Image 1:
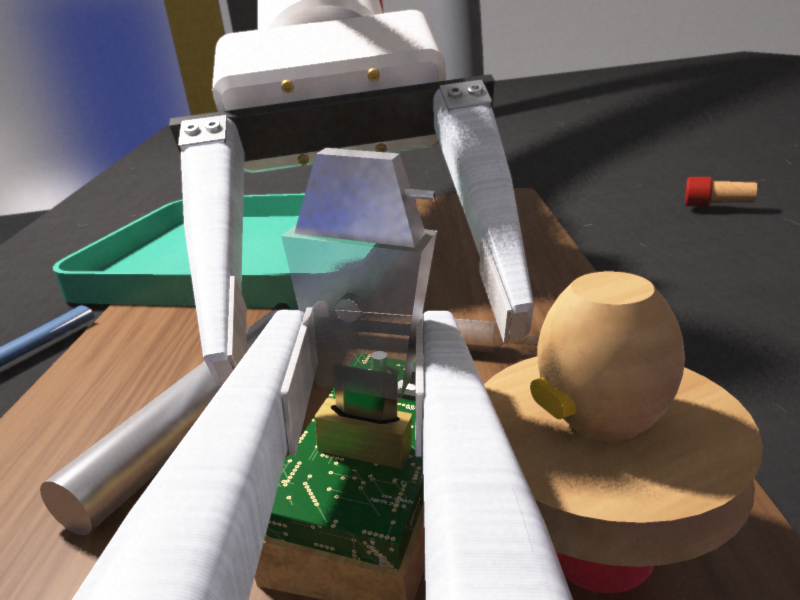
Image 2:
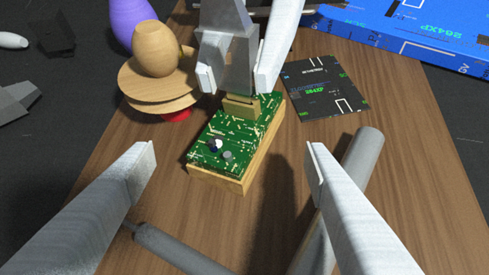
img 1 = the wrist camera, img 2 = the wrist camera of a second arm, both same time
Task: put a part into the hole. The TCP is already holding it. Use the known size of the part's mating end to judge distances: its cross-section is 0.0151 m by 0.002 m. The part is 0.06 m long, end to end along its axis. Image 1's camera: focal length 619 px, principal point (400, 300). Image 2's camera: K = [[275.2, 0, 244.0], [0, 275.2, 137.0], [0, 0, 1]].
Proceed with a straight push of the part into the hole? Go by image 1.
Yes. It's lined up and straight, so guide it straight in.
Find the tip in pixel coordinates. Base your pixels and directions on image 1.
(364, 415)
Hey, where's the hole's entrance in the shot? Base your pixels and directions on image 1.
(363, 415)
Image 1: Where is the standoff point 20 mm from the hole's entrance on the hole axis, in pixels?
(361, 340)
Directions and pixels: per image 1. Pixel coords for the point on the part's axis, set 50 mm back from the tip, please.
(359, 206)
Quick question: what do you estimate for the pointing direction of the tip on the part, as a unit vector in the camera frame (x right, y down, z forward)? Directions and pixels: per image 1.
[0.00, 0.89, 0.45]
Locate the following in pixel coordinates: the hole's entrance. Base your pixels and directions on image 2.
(240, 100)
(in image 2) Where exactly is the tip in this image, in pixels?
(239, 100)
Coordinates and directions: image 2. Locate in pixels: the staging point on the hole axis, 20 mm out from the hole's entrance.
(235, 71)
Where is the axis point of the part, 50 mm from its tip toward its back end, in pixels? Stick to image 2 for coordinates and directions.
(223, 15)
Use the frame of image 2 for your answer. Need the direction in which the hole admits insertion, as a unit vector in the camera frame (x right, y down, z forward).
[0.13, 0.64, 0.76]
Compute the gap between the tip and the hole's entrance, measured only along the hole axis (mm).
0.2 mm
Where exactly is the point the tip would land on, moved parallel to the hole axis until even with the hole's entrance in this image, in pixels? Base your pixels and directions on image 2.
(239, 100)
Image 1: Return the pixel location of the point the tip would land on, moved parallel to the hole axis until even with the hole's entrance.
(364, 415)
